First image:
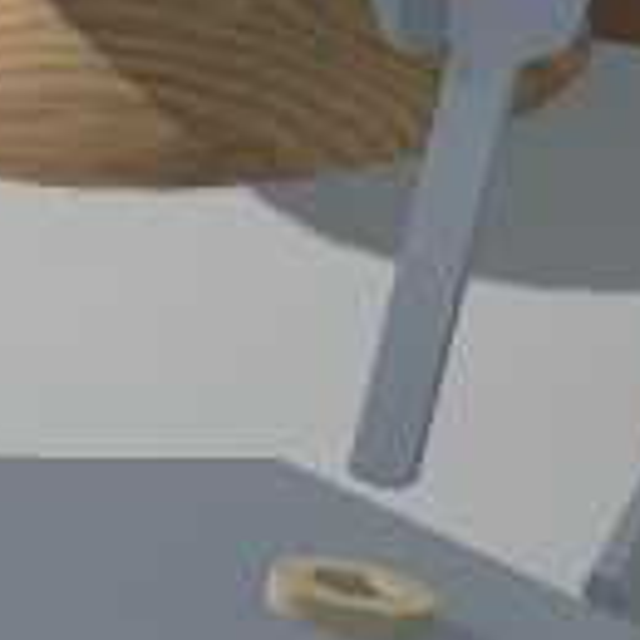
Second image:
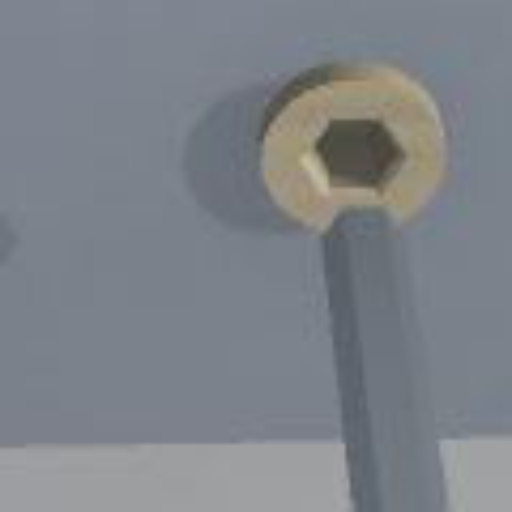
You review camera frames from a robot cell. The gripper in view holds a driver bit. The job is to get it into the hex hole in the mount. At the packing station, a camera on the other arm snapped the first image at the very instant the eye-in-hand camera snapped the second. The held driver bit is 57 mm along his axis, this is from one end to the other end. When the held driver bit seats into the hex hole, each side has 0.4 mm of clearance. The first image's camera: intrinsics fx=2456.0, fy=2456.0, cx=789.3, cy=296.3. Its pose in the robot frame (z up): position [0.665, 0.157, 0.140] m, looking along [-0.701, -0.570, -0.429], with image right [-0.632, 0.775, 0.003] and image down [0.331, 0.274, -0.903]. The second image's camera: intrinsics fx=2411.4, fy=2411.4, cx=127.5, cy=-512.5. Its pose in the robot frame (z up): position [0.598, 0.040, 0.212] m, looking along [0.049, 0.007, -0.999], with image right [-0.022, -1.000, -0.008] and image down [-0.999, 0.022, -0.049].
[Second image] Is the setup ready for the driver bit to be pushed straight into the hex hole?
Yes. It's lined up and straight, so push it straight in.
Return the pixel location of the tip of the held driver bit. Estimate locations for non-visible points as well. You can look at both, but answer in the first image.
[381, 479]
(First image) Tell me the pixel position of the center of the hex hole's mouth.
[355, 583]
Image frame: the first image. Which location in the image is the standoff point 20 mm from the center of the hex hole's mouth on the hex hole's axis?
[415, 342]
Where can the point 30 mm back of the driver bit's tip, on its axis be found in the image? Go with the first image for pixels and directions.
[473, 110]
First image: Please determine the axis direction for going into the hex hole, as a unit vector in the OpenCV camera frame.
[-0.25, 0.96, 0.11]
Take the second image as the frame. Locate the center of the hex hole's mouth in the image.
[353, 158]
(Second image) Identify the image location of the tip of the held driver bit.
[362, 234]
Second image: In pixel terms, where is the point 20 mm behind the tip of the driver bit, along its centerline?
[392, 446]
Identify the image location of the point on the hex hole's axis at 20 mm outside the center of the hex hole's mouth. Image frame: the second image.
[381, 350]
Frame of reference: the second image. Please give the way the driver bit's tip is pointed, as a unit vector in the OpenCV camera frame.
[0.00, -0.35, 0.94]
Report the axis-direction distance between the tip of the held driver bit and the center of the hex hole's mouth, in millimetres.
9 mm
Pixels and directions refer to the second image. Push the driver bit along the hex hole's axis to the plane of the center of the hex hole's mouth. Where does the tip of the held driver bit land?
[351, 156]
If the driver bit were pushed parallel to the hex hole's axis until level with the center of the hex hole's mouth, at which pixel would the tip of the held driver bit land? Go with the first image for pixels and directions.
[355, 584]
